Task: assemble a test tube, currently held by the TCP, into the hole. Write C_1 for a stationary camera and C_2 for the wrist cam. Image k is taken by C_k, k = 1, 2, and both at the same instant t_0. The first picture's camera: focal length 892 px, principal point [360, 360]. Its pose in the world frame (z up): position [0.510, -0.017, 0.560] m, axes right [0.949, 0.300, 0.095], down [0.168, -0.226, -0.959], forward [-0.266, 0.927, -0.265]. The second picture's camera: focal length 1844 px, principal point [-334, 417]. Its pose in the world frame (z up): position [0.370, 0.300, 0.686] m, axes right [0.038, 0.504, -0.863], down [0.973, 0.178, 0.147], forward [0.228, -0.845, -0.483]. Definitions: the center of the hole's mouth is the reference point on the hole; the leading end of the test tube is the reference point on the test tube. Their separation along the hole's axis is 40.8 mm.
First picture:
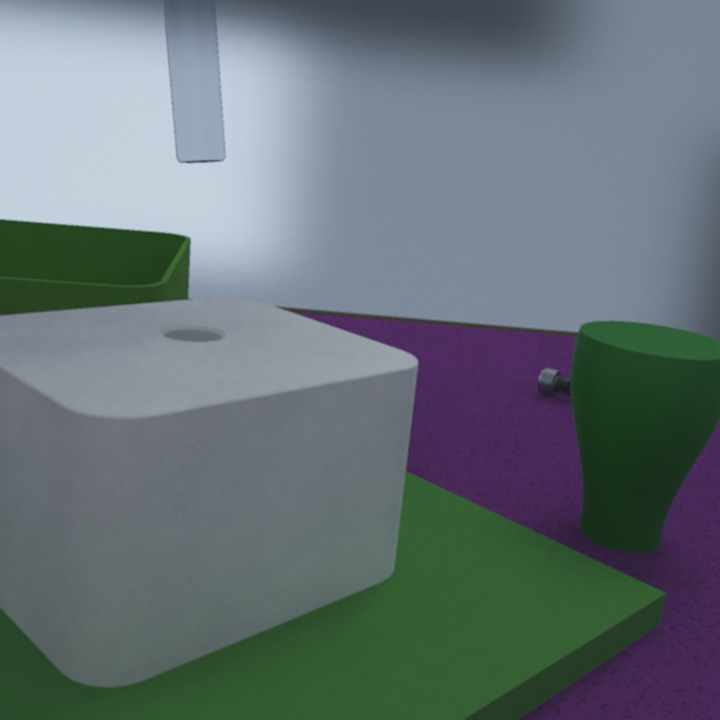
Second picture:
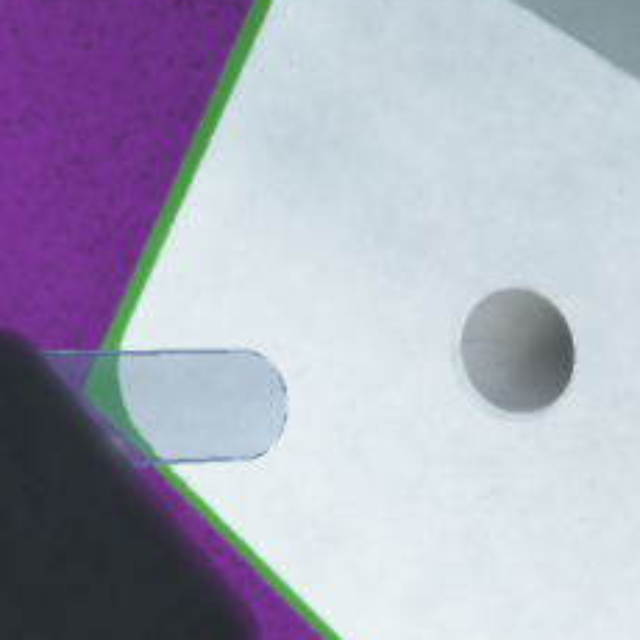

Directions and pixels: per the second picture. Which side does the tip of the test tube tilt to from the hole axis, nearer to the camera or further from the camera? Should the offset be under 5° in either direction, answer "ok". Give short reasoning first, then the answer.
If it were straight, the test tube would be seen about 44° from end-on
It's seen about 45° from end-on
Its tail end leans 45 - 44 = 1° further from the camera, so its tip points nearer to the camera
Final answer: ok
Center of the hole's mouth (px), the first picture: [193, 333]
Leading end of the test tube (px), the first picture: [201, 161]
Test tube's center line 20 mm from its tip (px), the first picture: [194, 70]
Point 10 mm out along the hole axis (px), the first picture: [195, 292]
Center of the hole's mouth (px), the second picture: [510, 351]
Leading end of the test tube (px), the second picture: [250, 404]
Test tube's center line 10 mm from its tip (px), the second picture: [174, 406]
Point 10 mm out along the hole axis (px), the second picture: [451, 363]
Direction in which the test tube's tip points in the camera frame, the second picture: [0.89, -0.03, 0.46]
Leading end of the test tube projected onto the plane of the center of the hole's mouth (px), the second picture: [510, 351]
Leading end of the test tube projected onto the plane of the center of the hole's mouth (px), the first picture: [193, 333]
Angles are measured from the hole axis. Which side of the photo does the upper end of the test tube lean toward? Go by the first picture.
The left.
